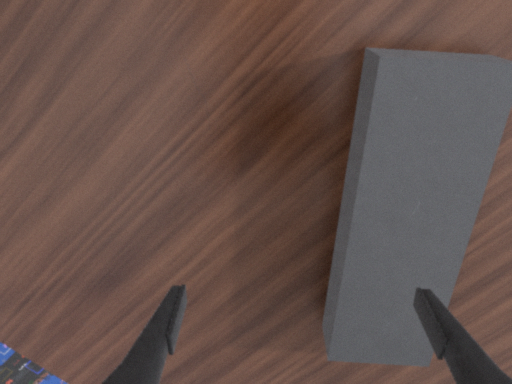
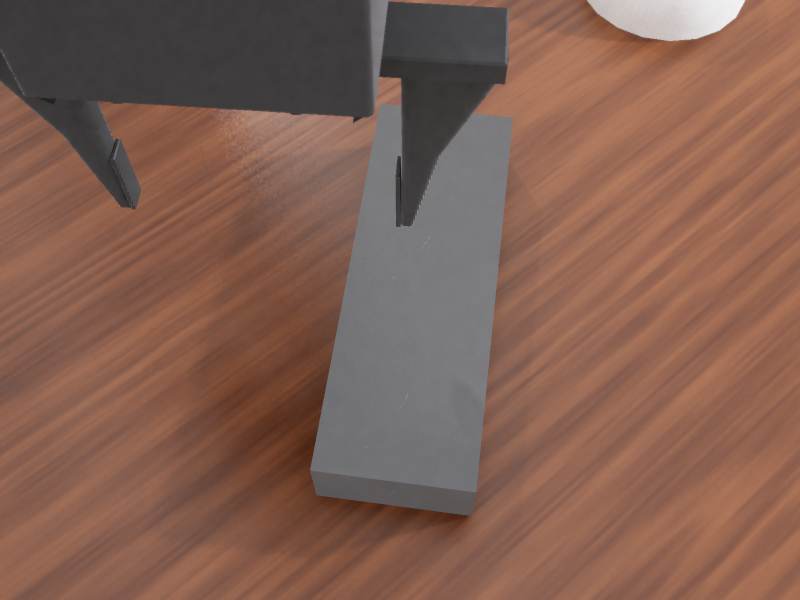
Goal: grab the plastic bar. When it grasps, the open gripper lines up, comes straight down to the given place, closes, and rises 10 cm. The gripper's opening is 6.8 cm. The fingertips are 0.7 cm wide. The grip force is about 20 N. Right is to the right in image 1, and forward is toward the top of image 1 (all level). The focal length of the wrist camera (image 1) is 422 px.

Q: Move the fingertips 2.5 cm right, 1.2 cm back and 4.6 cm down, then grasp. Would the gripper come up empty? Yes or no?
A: Yes

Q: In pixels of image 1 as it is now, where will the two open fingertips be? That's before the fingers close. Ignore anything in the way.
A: [269, 245] and [437, 247]
